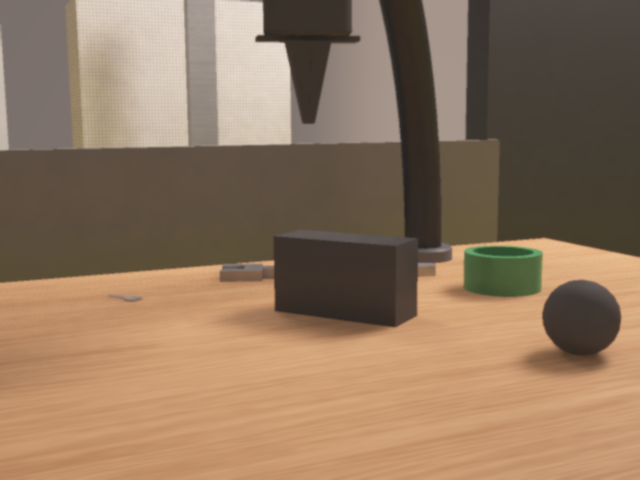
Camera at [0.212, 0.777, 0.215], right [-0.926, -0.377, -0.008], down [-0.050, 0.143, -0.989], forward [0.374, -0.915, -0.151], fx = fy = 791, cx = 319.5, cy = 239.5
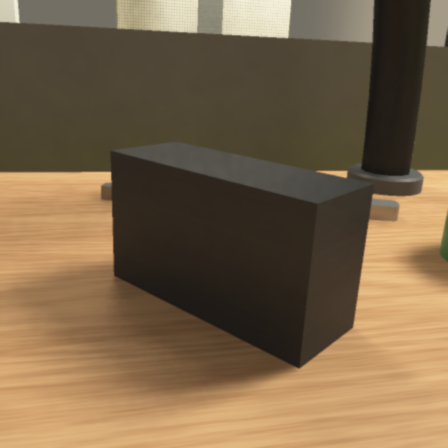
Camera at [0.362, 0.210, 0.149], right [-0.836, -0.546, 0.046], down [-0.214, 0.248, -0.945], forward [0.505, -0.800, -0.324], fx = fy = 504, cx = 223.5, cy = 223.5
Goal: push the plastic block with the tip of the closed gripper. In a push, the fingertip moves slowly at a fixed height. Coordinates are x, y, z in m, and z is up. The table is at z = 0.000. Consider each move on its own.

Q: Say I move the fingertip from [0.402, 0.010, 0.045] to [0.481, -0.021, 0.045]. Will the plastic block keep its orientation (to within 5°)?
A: Yes.

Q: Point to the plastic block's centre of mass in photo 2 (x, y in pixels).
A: [227, 235]

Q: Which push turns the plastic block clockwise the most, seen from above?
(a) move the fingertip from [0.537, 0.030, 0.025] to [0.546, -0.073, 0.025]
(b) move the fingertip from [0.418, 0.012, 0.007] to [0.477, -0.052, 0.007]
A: (a)
